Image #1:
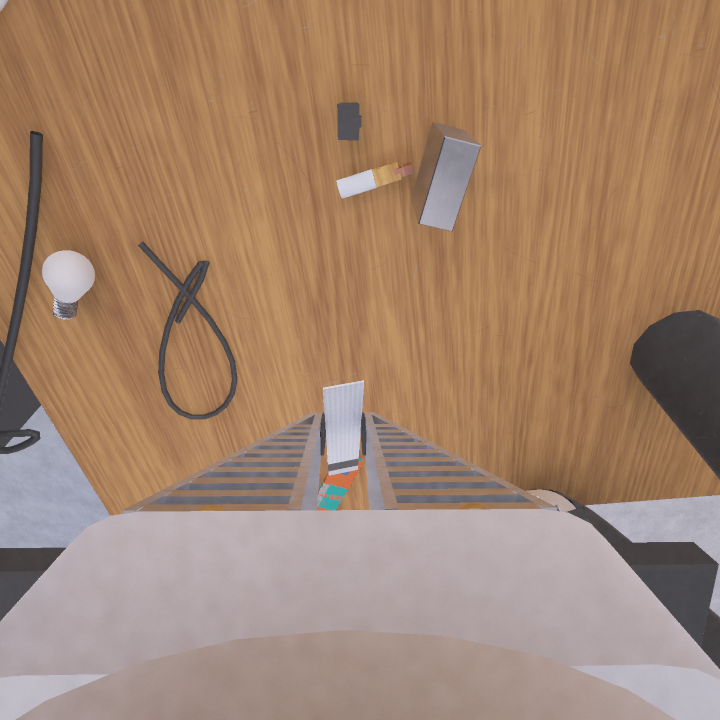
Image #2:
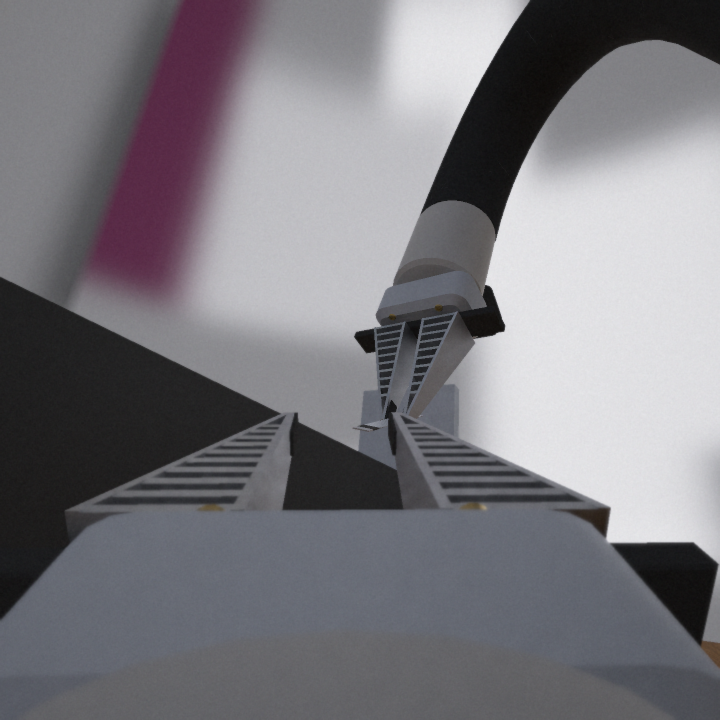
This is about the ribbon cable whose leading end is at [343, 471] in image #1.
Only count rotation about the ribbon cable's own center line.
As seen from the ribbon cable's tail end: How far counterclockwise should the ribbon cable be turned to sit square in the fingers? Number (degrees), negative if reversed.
-12
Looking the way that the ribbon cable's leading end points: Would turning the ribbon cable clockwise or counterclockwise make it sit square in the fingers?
clockwise
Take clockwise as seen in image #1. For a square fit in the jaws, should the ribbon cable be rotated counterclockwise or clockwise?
clockwise
